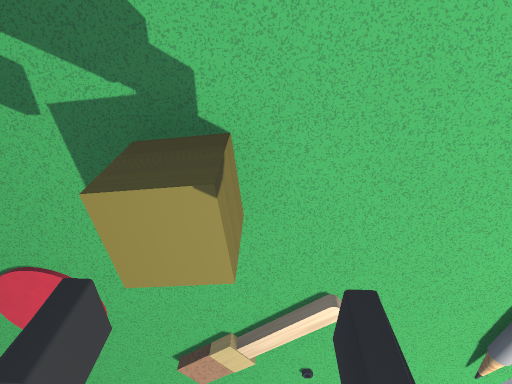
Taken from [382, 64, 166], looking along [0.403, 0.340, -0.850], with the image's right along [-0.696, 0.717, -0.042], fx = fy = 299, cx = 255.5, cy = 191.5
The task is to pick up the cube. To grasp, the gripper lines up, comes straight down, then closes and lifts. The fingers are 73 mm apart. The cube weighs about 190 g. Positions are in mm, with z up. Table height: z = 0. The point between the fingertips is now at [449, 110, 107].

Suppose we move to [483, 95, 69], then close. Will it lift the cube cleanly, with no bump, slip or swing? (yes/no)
no

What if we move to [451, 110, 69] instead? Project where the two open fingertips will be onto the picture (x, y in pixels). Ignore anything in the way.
[143, 232] and [317, 238]

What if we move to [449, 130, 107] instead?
[156, 333] and [375, 343]

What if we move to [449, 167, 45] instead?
[248, 261] and [381, 266]

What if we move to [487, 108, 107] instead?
[48, 348] and [249, 357]

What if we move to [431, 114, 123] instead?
[123, 337] and [424, 351]

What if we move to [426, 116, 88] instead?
[178, 237] and [394, 245]
